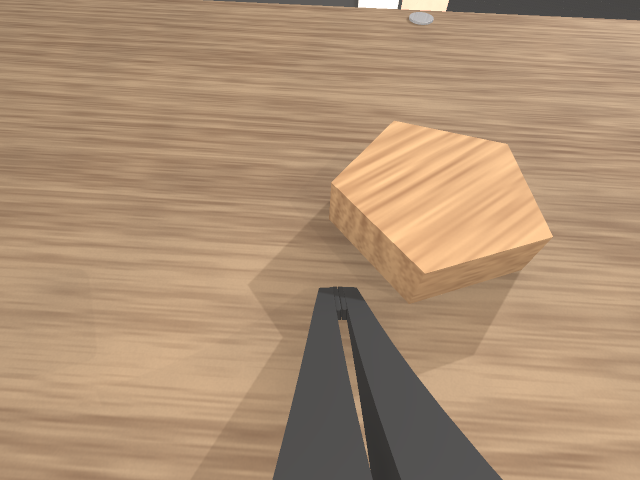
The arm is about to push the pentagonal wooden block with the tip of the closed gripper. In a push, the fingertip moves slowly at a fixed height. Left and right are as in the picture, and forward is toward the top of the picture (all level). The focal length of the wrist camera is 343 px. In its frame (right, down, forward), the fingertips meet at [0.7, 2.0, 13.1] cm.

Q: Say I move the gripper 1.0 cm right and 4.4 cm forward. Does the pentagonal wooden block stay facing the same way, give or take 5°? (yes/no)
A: no

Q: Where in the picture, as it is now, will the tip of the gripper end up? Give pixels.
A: [355, 205]

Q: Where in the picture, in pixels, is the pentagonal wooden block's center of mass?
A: [432, 203]

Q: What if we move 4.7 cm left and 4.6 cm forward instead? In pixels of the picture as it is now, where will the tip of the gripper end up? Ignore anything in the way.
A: [232, 199]

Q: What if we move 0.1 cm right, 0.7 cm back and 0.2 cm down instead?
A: [341, 311]

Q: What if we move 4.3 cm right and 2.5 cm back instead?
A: [464, 358]

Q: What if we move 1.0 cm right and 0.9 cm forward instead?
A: [362, 272]

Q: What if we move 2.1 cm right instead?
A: [392, 291]

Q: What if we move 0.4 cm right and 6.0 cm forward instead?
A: [342, 179]
